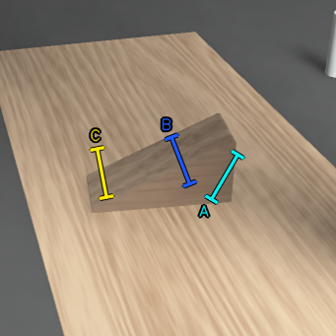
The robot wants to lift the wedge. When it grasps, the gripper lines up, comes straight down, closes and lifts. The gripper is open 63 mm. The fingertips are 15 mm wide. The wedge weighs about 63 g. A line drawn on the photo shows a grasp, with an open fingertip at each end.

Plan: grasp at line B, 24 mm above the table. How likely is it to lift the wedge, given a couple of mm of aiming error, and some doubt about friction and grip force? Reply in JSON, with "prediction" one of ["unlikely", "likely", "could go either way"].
{"prediction": "likely"}
